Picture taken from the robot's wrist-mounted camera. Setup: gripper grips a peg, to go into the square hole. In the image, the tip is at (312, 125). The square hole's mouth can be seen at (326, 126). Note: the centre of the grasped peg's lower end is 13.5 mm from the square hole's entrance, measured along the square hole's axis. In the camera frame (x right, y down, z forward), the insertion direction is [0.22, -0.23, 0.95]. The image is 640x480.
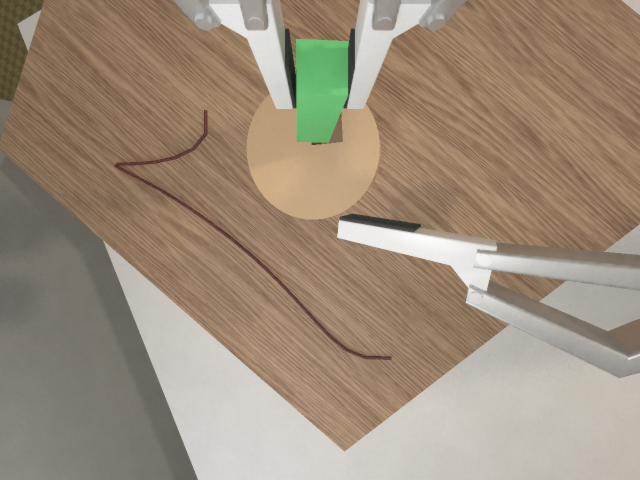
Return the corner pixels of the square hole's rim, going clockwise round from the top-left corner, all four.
(309, 111), (341, 107), (342, 142), (311, 145)
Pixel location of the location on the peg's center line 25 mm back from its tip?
(314, 112)
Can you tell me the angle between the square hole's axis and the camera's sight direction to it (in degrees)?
14
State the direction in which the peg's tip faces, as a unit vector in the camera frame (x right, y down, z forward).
[-0.08, -0.07, 0.99]
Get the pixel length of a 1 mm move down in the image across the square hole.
1.5
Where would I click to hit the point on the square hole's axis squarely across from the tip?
(321, 123)
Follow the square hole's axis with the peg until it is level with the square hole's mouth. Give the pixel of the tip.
(317, 128)
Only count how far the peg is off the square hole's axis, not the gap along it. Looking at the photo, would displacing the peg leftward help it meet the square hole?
No
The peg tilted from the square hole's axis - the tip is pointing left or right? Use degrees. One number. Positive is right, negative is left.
-17
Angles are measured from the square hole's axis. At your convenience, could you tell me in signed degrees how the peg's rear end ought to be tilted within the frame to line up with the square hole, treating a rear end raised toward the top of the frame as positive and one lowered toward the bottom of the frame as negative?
-9°
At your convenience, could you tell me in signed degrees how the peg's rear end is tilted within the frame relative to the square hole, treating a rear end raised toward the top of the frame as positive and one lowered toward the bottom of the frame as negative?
+9°
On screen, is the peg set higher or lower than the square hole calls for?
lower
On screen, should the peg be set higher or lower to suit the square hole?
higher
